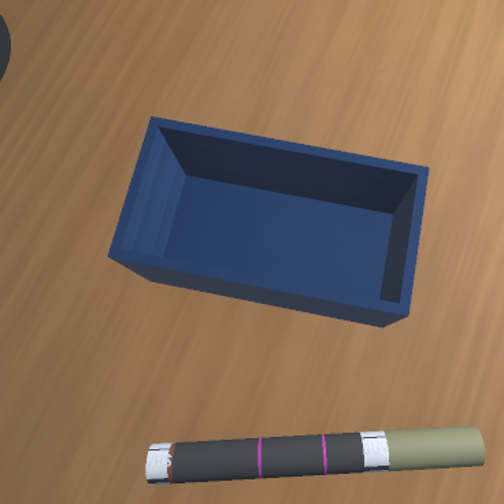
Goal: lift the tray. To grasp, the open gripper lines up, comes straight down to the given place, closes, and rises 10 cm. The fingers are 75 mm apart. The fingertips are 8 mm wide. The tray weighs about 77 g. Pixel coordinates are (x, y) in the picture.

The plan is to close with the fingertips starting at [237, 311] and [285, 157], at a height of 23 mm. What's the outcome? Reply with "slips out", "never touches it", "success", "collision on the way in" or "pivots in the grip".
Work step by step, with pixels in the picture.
Way in: clear.
The fingers overlap it by 29 mm from their tips.
Width at the pads: 60 mm
Once gripped, the pads press on it about 5° from head-on.
Weight: about 77 g
Center of mass: [276, 233], 6 mm horizontally from the middle of where it's gripped
The pads can hold that.
Answer: success
